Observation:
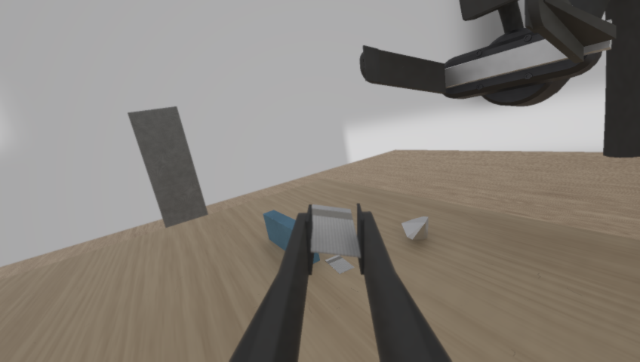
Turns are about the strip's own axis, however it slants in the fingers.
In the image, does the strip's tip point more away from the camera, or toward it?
away
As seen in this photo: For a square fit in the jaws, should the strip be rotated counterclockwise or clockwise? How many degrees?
counterclockwise, 11 deg
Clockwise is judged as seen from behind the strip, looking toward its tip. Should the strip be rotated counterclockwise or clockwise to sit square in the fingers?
counterclockwise
